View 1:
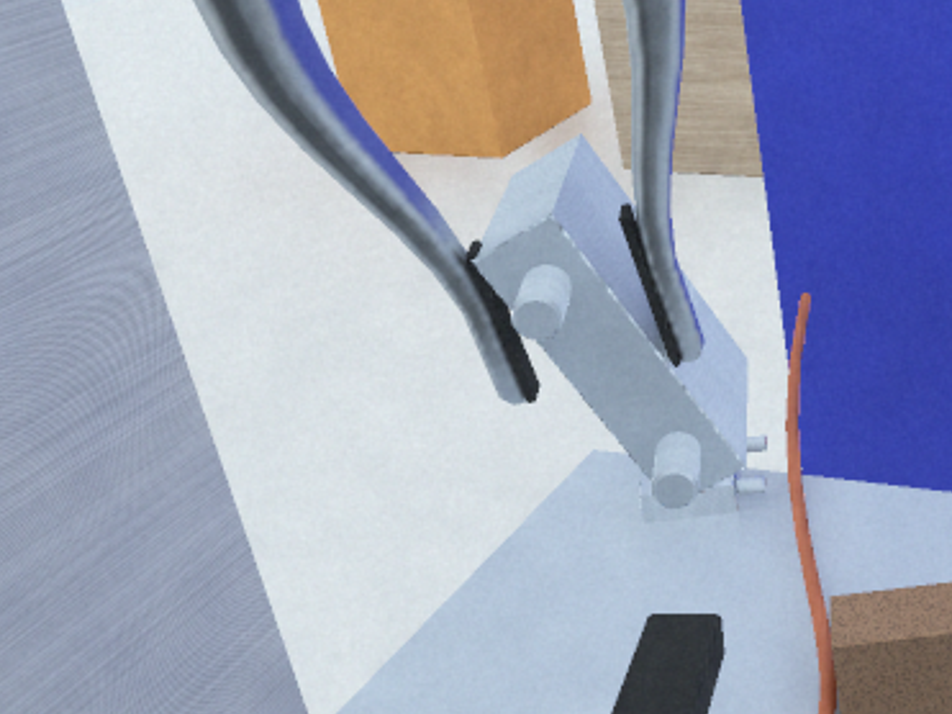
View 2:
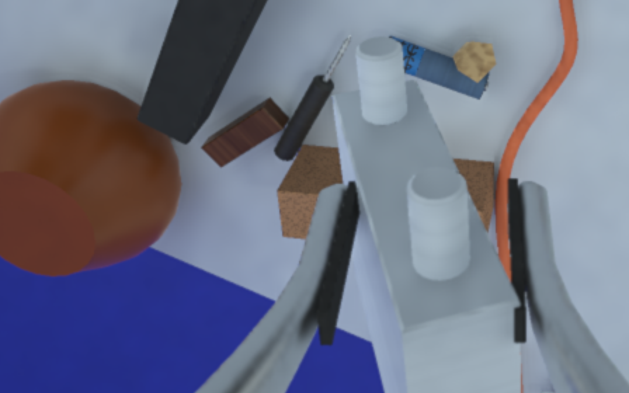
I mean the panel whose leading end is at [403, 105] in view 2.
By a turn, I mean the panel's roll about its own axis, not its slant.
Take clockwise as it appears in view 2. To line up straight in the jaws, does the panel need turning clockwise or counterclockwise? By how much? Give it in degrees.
clockwise, 17 degrees
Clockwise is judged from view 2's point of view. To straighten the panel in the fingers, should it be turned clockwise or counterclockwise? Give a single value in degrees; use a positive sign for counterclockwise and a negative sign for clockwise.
-17
